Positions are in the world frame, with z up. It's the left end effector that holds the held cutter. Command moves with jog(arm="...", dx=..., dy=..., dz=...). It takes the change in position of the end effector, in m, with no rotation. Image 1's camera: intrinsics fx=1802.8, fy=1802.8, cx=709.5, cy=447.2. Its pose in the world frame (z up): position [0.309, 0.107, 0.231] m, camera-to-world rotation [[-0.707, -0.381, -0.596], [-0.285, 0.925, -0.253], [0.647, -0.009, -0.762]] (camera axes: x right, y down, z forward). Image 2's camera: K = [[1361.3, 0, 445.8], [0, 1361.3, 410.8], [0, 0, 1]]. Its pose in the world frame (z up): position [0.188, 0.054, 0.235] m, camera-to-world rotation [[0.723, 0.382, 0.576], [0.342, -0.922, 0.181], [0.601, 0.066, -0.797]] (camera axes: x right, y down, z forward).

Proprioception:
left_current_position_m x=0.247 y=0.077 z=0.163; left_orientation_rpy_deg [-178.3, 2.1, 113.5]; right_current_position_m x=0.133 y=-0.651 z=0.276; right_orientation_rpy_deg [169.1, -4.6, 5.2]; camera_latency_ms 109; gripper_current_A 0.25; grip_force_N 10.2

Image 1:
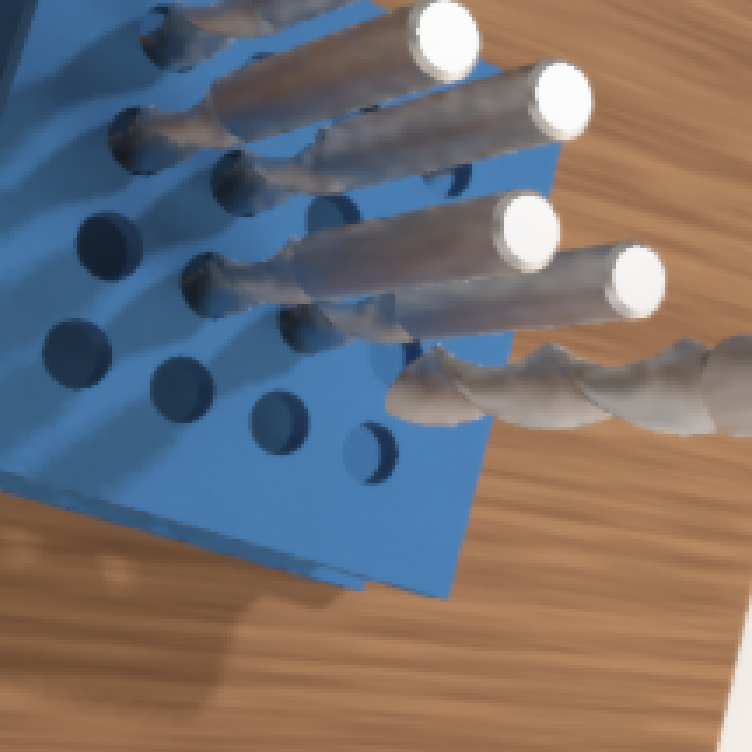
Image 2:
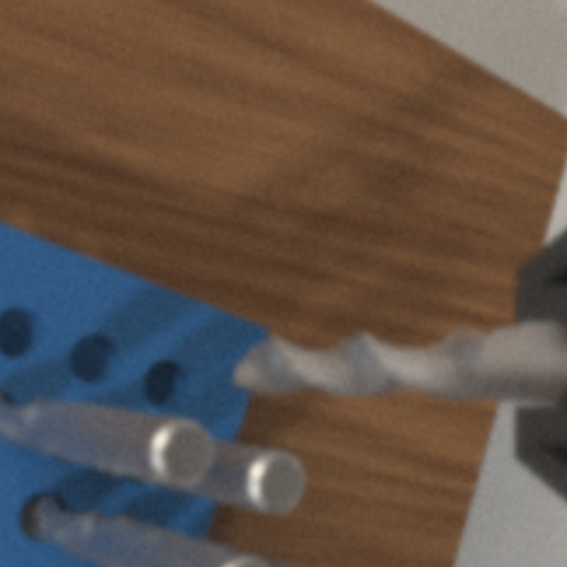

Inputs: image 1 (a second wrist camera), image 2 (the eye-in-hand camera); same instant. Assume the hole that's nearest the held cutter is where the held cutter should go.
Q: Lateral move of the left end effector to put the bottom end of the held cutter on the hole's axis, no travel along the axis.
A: jog(arm="left", dx=0.000, dy=-0.001, dz=0.000)

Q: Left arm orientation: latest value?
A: [-178.3, 2.1, 113.5]
